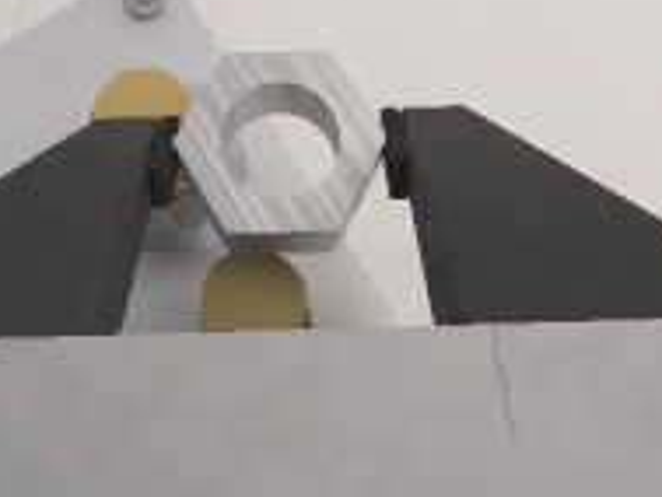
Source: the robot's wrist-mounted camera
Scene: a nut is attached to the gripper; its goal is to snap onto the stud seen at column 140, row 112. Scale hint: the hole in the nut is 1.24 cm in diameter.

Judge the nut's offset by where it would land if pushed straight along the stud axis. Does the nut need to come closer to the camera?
No.
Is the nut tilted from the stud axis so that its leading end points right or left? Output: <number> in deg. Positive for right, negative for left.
-2
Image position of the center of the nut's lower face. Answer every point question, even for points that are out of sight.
[279, 167]
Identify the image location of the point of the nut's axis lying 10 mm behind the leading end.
[280, 139]
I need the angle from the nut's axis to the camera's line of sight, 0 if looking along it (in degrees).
16°
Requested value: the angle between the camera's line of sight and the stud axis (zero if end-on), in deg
22°
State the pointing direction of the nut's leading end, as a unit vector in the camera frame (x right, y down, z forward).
[0.01, 0.44, 0.90]
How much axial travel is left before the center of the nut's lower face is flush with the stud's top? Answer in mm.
2.6 mm
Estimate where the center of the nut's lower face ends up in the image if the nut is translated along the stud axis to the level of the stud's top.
[280, 174]
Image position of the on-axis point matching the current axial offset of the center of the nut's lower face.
[137, 104]
